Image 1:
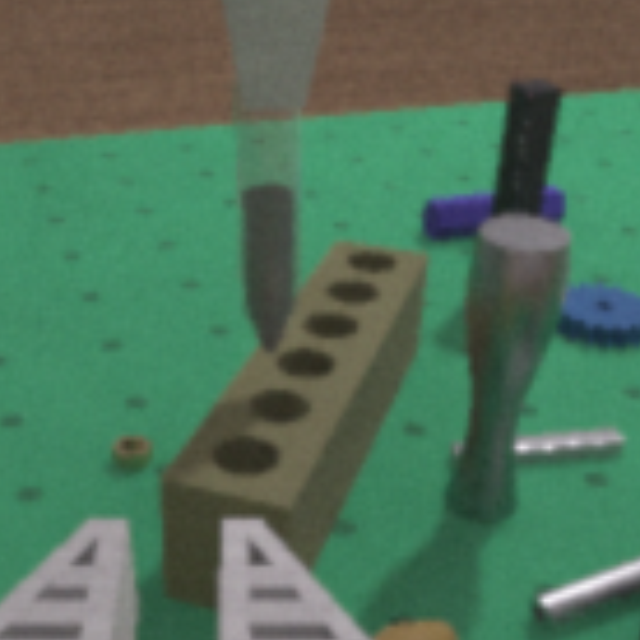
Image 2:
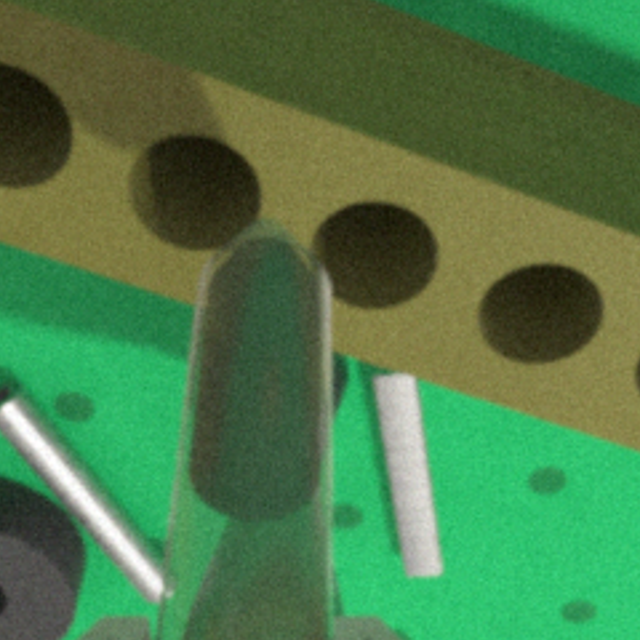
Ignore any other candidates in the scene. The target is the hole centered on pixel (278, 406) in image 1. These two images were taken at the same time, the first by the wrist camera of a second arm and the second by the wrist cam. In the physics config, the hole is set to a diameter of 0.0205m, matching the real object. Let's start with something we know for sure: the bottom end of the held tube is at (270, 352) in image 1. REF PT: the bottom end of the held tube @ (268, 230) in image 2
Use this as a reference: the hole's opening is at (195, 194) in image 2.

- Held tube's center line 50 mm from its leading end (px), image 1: (267, 200)
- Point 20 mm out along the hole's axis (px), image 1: (280, 350)
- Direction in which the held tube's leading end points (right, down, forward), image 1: [0.03, 0.85, 0.52]
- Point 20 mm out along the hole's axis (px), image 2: (180, 272)
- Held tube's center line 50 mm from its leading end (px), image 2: (254, 460)
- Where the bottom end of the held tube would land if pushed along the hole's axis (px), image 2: (273, 183)
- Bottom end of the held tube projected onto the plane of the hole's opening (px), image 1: (269, 386)

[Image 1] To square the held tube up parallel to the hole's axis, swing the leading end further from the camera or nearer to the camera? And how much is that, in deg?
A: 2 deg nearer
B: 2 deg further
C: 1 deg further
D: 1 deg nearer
B

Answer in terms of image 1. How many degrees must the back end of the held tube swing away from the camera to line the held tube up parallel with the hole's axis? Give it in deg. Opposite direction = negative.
-2

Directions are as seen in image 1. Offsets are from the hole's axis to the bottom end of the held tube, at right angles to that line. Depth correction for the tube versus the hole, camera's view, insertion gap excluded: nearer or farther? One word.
nearer

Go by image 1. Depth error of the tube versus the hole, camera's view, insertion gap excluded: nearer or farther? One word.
farther

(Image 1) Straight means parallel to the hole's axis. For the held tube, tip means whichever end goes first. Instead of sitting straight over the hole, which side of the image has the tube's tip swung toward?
Right

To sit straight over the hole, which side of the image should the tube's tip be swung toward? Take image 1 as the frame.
Left

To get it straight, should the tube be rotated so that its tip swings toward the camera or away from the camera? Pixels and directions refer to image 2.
Toward the camera

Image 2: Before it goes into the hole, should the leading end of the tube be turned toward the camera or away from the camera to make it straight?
toward
